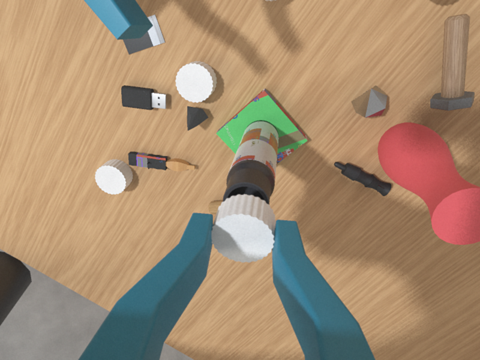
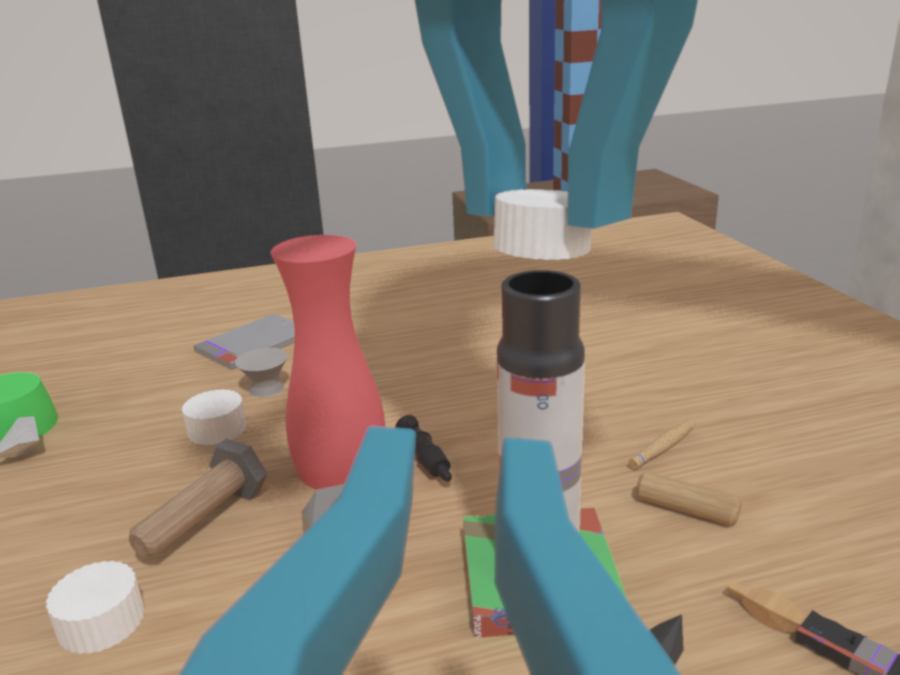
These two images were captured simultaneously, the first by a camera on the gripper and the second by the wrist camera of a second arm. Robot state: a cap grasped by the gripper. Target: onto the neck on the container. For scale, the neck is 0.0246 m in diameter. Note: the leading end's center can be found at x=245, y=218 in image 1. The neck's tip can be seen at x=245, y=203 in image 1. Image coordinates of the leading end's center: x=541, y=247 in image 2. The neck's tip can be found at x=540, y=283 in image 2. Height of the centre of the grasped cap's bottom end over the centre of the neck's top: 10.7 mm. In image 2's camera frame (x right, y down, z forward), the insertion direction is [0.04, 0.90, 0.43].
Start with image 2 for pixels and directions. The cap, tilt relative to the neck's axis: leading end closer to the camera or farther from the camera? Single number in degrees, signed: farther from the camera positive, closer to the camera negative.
-5
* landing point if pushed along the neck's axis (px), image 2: x=541, y=280
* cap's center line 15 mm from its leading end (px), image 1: x=242, y=239
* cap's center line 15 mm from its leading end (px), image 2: x=544, y=198
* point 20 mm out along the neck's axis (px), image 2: x=541, y=220
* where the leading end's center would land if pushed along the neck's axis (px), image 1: x=248, y=207
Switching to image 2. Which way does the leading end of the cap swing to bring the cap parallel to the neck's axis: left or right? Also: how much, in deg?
right, 3 degrees
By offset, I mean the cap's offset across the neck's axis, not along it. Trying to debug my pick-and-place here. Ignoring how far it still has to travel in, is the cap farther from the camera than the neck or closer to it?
Farther
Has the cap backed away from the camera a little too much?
Yes
